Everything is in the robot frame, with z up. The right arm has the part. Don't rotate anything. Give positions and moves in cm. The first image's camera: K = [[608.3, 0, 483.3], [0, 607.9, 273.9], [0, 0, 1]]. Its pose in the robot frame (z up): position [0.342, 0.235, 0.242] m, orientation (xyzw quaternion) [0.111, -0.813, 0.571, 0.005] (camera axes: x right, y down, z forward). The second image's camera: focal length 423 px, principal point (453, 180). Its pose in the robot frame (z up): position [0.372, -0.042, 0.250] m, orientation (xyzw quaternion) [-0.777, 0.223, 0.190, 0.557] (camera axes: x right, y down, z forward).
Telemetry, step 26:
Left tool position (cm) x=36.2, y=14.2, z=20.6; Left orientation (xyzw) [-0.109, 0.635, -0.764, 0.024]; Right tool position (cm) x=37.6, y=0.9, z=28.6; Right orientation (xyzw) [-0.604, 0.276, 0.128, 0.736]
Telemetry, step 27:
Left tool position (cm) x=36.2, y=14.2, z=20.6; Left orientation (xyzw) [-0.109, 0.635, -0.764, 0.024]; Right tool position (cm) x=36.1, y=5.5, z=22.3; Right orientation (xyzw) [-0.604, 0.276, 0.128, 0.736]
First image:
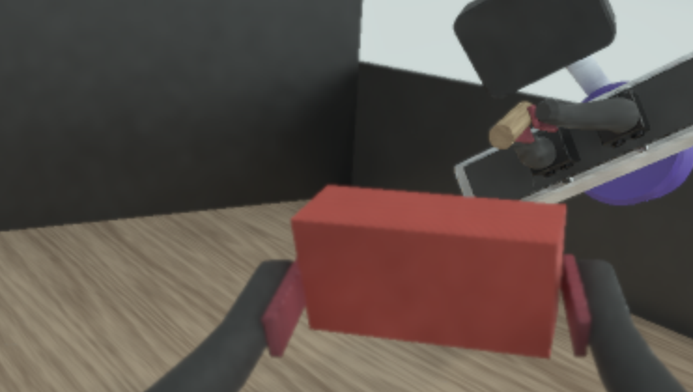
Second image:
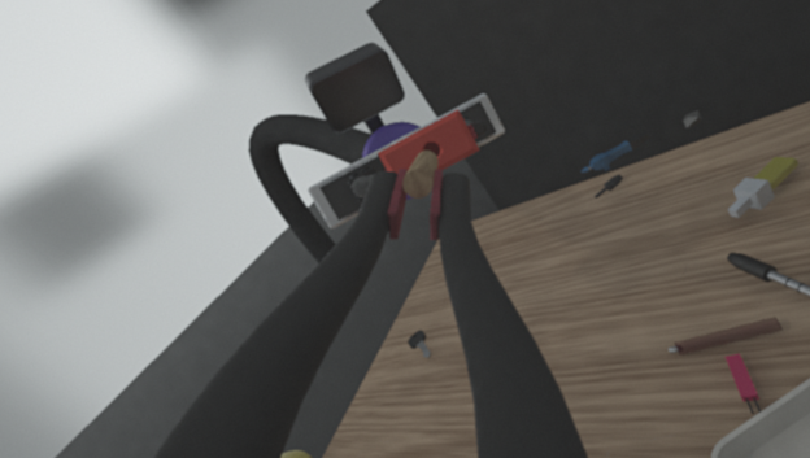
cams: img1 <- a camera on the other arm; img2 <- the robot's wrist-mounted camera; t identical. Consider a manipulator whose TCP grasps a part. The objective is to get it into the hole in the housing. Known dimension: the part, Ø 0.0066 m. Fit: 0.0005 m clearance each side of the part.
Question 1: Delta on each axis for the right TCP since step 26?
x=-1.5, y=4.6, z=-6.3

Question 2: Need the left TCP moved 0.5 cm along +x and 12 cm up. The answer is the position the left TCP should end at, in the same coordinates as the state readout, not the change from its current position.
x=36.7, y=14.2, z=32.6
